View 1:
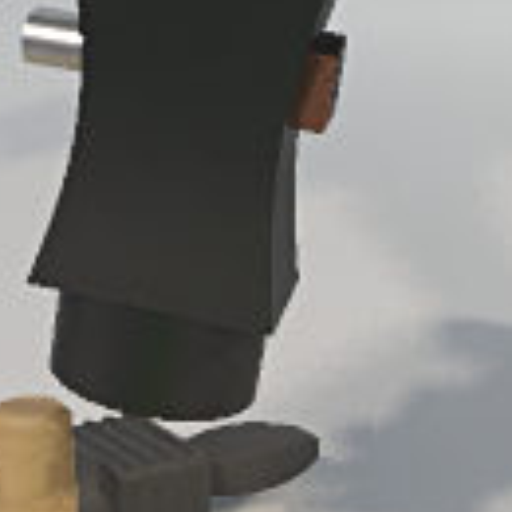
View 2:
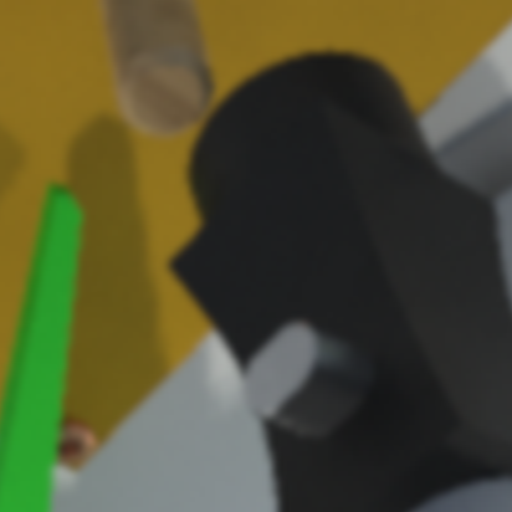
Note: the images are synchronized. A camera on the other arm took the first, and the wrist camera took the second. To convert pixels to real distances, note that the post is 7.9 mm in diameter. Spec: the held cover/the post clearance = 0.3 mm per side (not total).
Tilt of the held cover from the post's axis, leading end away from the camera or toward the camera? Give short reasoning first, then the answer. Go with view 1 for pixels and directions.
If it were straight, the held cover would be seen about 71° from end-on
It's seen about 69° from end-on
Its rear end leans 71 - 69 = 2° toward the camera, so its leading end points away from the camera
So: Away
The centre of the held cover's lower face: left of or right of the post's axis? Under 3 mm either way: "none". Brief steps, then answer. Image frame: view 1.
Leading end at [152, 380], post at [29, 406]
Gap along the axis ≈ 1.8 mm
Pushed straight on, it lands at [152, 399]
Its miss has a component of 123.9 px right
Scale that way ≈ 10.87 px/mm
Offset = 123.9 / 10.87 = 11.4 mm
So: Right
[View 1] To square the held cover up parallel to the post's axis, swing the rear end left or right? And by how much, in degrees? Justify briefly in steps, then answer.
Leading end at [152, 380]
30 mm back along its center line: [201, 59]
If it were straight, that would be at [139, 54]
The difference has a component of 61.0 px right
At about 11.58 px/mm, that's 61.0 / 11.58 = 5.3 mm
Its rear end leans asin(5.3 / 30) = 10° that way, so its leading end points left
So: Left, 10°
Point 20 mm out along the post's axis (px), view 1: [16, 193]
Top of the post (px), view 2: [167, 99]
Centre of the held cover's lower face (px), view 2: [297, 149]
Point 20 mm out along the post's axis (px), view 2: [201, 263]
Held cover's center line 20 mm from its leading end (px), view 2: [374, 330]
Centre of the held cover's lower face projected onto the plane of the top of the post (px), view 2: [294, 135]
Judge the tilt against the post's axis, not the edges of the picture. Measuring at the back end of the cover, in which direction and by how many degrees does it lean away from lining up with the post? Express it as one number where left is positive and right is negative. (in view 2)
-6°
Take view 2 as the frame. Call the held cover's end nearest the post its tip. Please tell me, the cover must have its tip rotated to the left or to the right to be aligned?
To the right.
